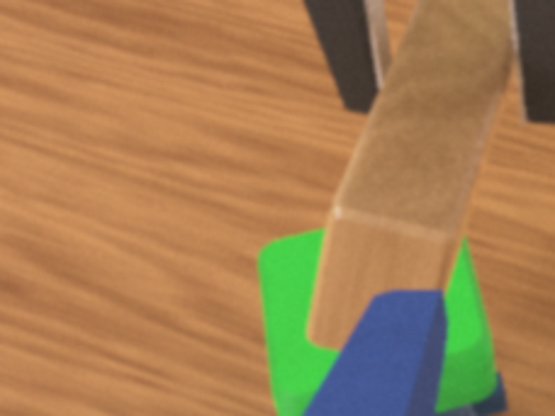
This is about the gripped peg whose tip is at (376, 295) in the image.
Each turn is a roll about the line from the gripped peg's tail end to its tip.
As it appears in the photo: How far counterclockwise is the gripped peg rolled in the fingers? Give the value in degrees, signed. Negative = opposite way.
-15
